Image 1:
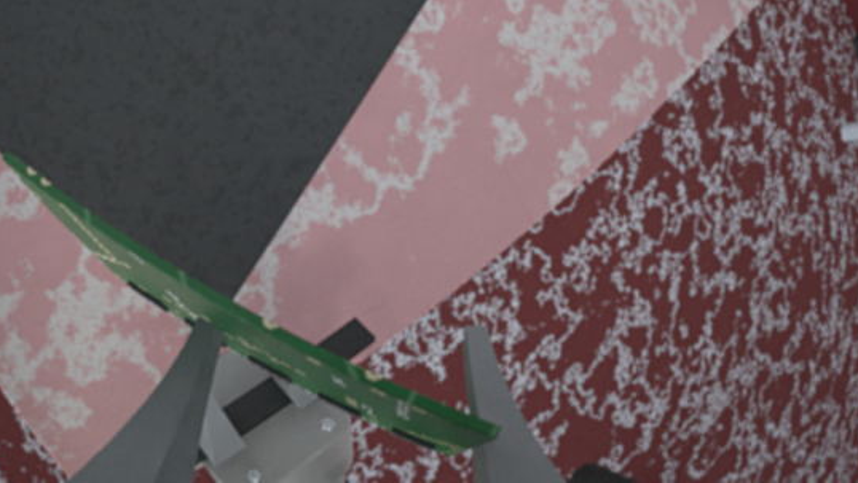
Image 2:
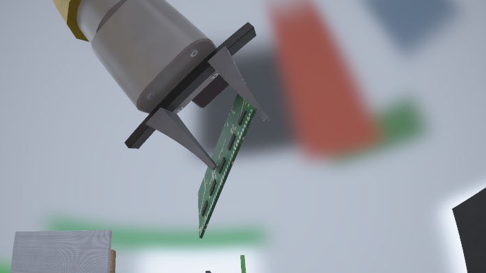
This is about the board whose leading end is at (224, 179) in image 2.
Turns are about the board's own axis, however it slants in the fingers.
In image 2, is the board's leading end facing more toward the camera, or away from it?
toward

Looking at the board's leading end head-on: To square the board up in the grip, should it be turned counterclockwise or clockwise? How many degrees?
clockwise, 25 degrees

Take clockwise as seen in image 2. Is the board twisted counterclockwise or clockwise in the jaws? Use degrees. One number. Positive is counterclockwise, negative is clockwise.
25
